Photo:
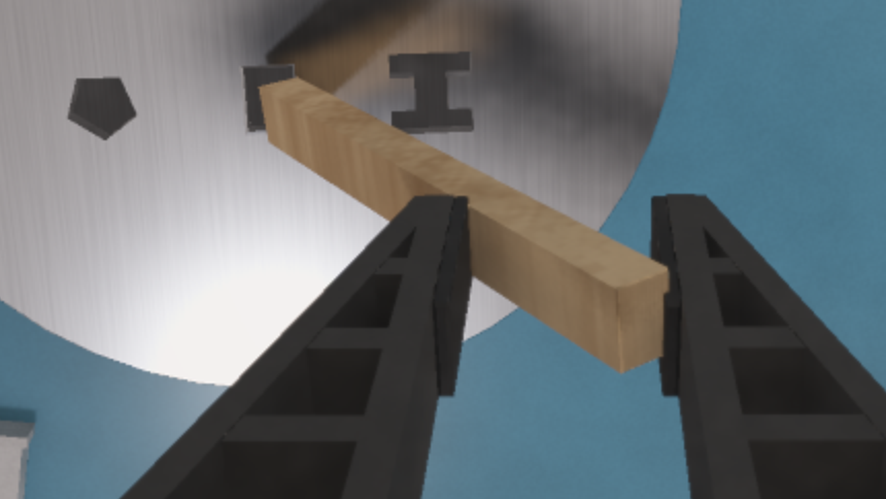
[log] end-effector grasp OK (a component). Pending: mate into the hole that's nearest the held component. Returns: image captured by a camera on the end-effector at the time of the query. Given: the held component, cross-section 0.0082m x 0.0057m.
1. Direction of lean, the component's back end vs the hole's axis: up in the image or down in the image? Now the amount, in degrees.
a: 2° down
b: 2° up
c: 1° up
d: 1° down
a

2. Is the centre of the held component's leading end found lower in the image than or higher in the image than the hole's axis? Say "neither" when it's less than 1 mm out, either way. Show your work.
Leading end at [282, 109], hole at [269, 99]
Gap along the axis ≈ 4.6 mm
Pushed straight in, it lands at [284, 102]
Its miss has a component of 3.2 px down in the image
Scale that way ≈ 6.85 px/mm
Offset = 3.2 / 6.85 = 0.5 mm
So: neither

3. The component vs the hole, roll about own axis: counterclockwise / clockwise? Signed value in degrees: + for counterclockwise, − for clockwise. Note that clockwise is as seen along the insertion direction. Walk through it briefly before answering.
Across its leading end, its midline runs from [277, 81] to [287, 137]
Matched to the hole, that would run from [280, 81] to [284, 137]
So it's rolled about 6° counterclockwise
So: 6

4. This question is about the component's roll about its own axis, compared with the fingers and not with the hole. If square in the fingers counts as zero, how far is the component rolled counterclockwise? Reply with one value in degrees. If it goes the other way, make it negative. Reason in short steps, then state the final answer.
Across its leading end, its midline runs from [277, 81] to [287, 137]
Square in the fingers, that would run from [280, 81] to [284, 137]
So it's rolled about 5° counterclockwise
So: 5

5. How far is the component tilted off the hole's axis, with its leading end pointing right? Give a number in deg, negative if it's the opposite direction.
-25
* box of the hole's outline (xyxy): [242, 66, 296, 132]
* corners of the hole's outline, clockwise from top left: [242, 68], [291, 66], [296, 130], [247, 132]
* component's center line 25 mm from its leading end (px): [358, 153]
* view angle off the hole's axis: 13°
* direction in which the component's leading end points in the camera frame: [-0.56, -0.25, 0.79]
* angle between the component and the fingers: 35°
